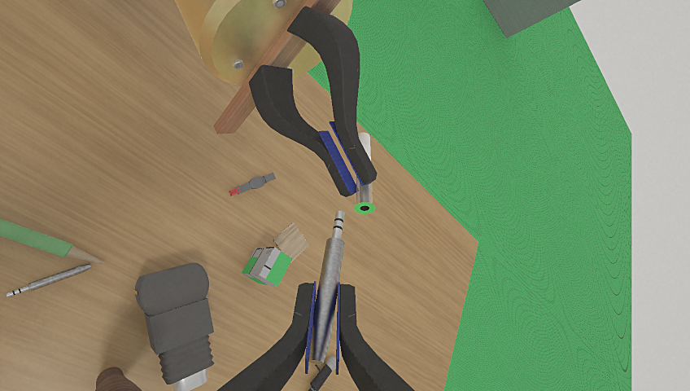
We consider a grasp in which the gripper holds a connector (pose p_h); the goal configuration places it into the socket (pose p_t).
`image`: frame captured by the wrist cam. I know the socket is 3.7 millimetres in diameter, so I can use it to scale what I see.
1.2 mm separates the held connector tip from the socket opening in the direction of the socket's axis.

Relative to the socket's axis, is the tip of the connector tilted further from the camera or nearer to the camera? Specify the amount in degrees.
further, 4°
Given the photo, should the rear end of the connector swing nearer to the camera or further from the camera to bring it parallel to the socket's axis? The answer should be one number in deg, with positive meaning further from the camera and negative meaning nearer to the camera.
4
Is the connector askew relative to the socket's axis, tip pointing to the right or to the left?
right
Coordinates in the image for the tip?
(340, 212)
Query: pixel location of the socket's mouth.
(364, 208)
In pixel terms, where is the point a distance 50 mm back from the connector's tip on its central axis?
(318, 345)
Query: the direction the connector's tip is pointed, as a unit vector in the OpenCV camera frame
[0.13, -0.76, 0.64]
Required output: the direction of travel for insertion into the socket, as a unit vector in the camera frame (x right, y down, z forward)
[0.02, -0.81, 0.59]
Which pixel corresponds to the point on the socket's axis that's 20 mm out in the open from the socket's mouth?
(365, 255)
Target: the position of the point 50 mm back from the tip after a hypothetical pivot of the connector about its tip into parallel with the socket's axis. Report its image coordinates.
(336, 349)
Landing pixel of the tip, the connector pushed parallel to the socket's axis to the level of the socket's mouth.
(340, 209)
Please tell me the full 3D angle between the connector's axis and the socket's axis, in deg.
7°
